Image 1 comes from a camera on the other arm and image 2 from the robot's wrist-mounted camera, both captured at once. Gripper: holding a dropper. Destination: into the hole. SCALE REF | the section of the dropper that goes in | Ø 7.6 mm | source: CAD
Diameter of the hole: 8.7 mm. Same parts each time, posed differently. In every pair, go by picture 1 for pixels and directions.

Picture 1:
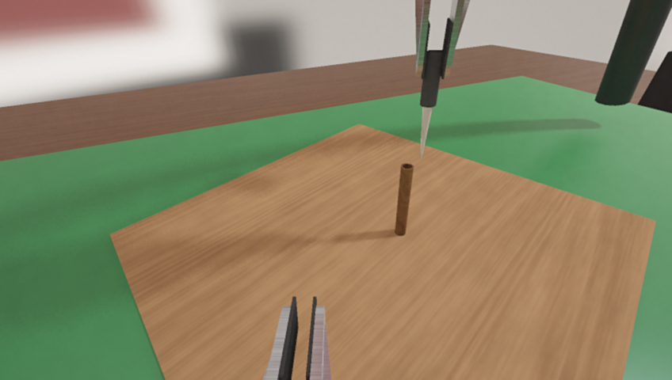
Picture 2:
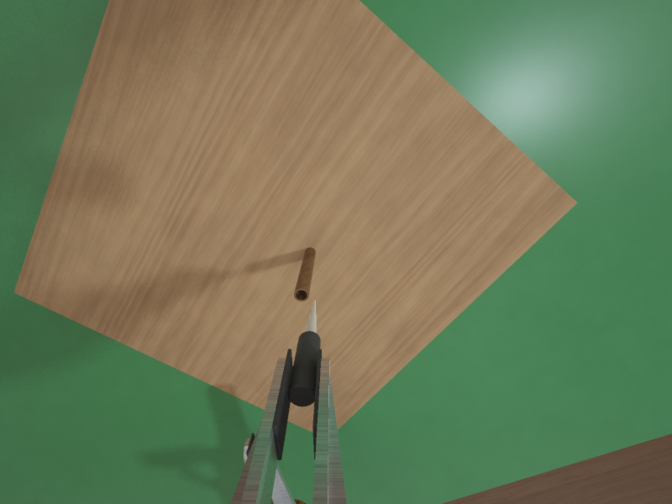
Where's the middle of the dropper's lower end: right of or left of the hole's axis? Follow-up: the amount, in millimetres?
11 mm right
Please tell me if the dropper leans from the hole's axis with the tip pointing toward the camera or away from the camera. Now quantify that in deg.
5° toward
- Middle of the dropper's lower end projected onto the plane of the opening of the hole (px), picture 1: (419, 166)
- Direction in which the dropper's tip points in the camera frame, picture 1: [0.03, 0.86, 0.51]

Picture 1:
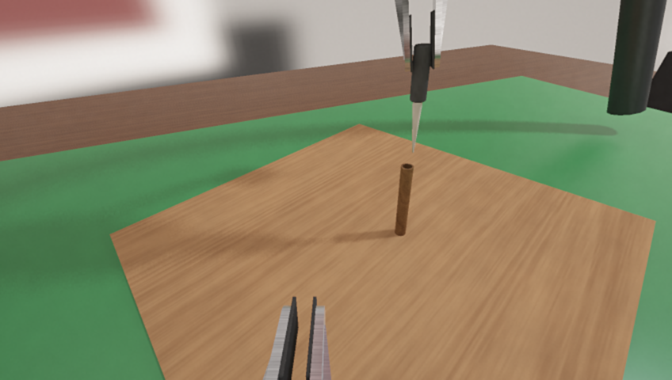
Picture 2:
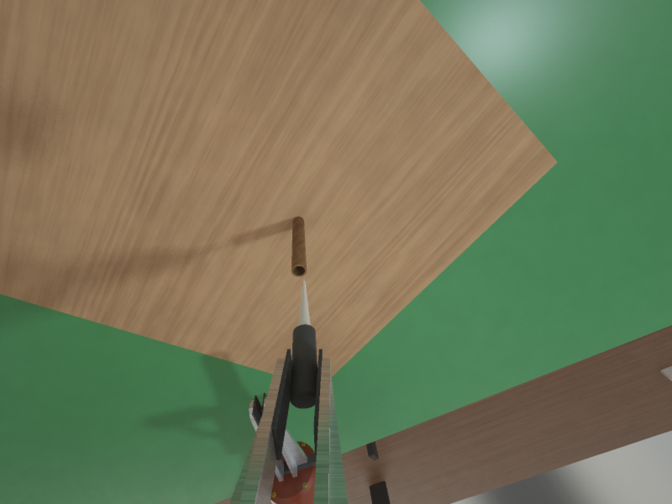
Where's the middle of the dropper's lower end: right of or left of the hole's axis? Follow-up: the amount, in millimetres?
3 mm right
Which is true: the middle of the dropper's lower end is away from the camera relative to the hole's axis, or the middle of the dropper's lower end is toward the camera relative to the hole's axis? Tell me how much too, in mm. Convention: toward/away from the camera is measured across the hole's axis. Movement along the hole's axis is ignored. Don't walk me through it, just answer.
1 mm away
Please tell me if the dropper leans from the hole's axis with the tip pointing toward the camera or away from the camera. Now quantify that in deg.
0°
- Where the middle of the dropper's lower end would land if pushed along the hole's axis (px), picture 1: (411, 165)
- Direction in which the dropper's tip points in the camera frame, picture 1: [0.07, 0.82, 0.57]

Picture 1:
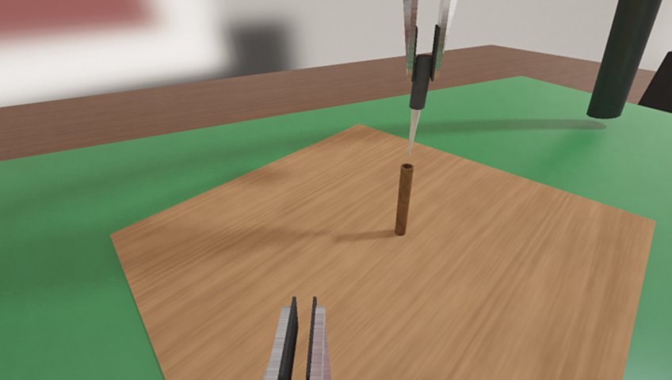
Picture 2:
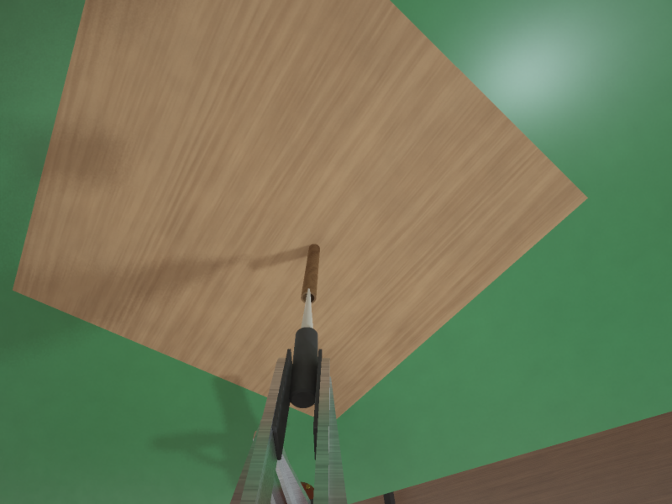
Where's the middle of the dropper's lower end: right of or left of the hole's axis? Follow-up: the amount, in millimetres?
0 mm
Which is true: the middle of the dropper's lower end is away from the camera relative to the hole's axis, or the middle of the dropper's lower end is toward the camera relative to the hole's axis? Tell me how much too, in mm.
11 mm away
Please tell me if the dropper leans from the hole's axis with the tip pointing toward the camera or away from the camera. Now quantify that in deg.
1° toward
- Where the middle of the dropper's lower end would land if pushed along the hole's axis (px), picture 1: (408, 160)
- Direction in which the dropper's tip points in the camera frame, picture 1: [0.01, 0.82, 0.57]

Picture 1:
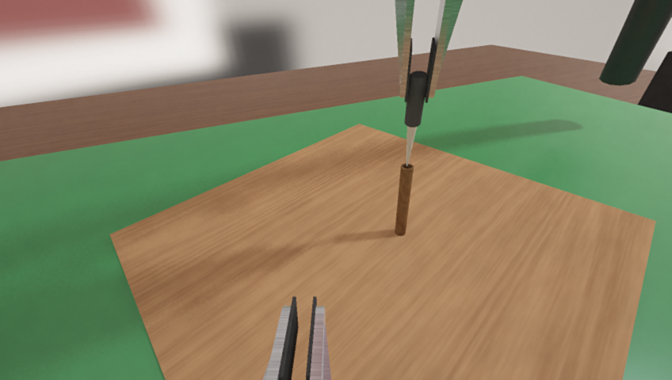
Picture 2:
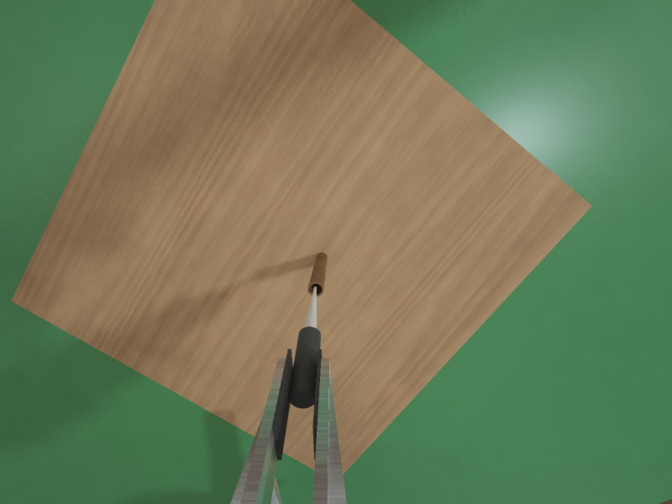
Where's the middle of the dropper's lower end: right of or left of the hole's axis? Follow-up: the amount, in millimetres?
0 mm
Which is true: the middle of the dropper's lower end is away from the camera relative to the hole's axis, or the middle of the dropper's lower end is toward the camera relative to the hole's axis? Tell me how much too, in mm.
1 mm away
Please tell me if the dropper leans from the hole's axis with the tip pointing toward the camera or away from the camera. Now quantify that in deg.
13° away
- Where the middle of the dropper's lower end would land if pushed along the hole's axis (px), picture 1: (406, 165)
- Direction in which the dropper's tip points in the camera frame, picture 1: [0.09, 0.67, 0.74]
